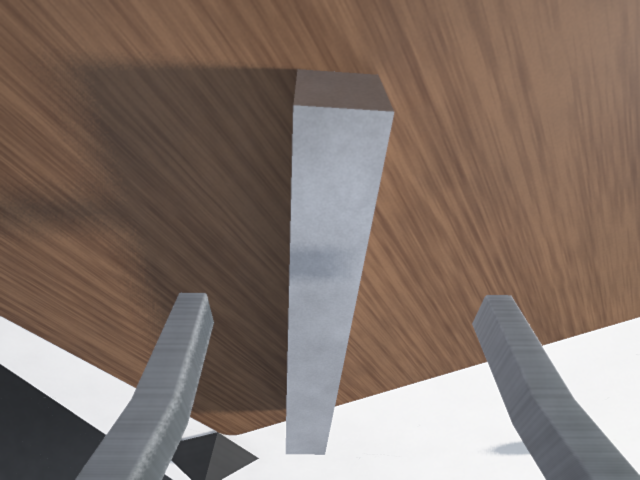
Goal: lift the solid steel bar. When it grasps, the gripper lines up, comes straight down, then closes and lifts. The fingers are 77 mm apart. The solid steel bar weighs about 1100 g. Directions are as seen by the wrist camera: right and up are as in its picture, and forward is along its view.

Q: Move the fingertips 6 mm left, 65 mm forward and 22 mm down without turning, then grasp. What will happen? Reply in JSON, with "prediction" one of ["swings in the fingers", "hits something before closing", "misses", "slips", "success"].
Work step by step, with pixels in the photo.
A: Open fingertips: (239, 330) and (405, 331)
Their height above the table: 13 mm
Way in: clear.
The fingers overlap it by 16 mm from their tips.
Width at the pads: 24 mm
Once gripped, the pads press on it head-on.
Weight: about 1100 g
Center of mass: (316, 328), 4 mm horizontally from the middle of where it's gripped
The pads can hold that.
Answer: {"prediction": "success"}

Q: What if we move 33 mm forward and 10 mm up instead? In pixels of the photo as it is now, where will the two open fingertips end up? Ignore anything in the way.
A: (236, 266) and (441, 268)

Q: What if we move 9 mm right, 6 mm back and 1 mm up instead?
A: (235, 309) and (518, 311)

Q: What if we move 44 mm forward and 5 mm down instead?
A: (242, 302) and (432, 303)

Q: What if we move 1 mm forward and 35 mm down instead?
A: (211, 429) and (476, 428)

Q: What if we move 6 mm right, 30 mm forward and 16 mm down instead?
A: (250, 337) and (460, 338)
